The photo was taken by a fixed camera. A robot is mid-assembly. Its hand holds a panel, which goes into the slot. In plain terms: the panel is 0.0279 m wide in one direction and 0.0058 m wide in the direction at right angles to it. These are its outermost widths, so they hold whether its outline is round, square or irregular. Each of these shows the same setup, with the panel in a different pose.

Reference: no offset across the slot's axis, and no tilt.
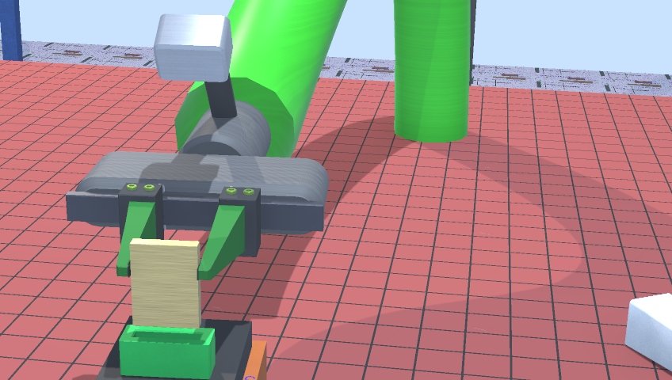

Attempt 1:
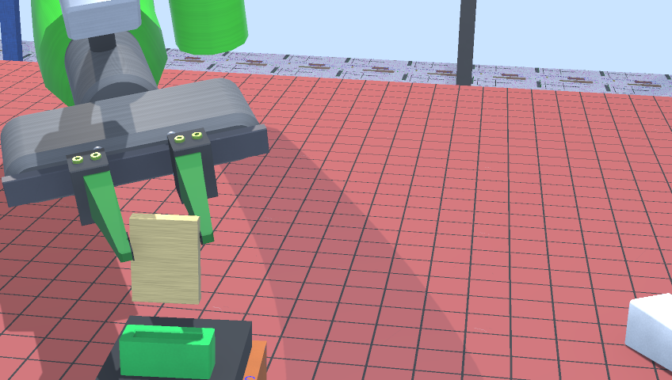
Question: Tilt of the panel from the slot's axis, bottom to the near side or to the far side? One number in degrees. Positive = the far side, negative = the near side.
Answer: 0
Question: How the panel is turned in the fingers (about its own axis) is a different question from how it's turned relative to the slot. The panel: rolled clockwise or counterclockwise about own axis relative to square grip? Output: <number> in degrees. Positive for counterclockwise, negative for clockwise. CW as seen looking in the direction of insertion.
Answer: -20
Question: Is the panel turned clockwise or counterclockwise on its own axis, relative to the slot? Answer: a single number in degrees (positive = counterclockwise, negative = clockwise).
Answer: 0
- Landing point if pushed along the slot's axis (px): (167, 334)
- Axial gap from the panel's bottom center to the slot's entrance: 16 mm

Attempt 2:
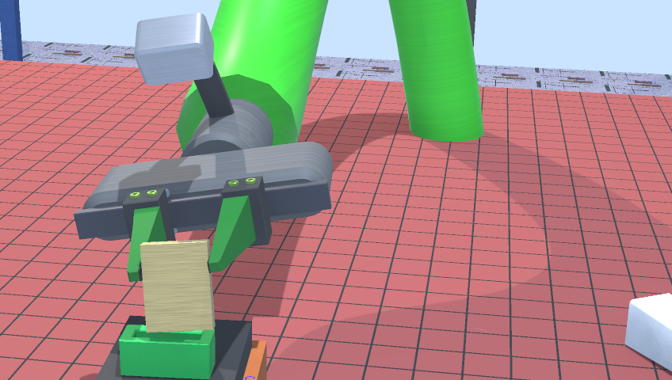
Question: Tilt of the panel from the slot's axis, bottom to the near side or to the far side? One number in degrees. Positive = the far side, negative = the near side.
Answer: -13
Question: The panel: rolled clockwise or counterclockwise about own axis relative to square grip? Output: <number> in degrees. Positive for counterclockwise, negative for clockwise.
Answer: 2
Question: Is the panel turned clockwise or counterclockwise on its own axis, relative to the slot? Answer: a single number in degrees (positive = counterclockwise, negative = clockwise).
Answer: 1
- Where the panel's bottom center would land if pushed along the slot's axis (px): (181, 339)
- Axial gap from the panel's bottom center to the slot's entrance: 4 mm

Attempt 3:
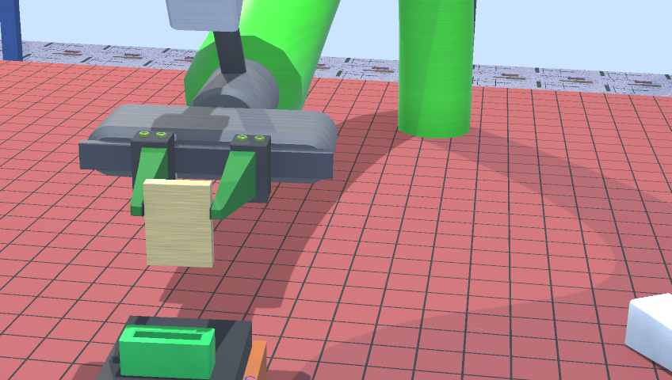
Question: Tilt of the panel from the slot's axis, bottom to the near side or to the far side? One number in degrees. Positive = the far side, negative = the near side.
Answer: 1
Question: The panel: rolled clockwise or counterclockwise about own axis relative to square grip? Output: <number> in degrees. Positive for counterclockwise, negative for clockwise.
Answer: 0
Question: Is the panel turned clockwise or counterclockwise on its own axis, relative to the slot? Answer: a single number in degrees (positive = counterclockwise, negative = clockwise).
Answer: 0
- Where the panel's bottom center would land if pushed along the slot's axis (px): (182, 319)
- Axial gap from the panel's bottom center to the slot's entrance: 26 mm
